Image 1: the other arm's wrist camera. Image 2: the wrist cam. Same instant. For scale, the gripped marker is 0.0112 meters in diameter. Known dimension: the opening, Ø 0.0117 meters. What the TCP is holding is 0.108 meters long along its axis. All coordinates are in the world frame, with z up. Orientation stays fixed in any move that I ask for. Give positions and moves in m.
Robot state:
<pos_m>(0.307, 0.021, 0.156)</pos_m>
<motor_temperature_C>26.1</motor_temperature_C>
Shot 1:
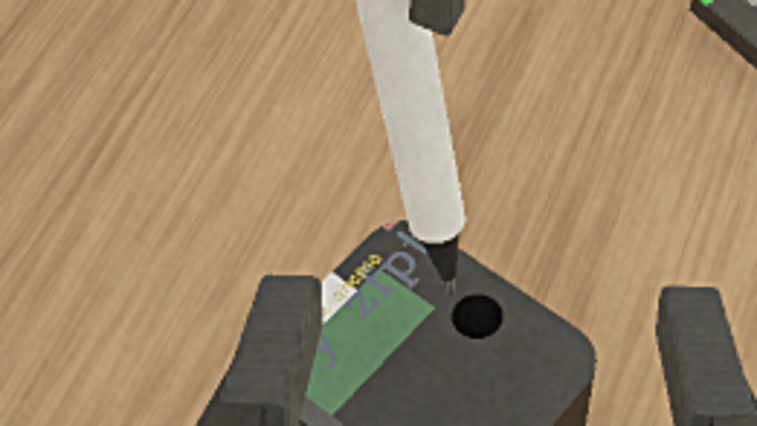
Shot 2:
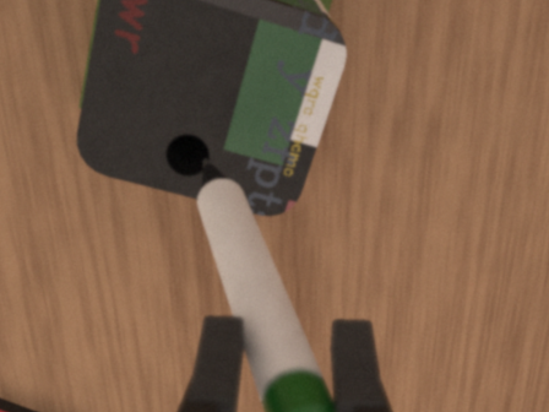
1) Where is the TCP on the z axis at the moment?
0.156 m
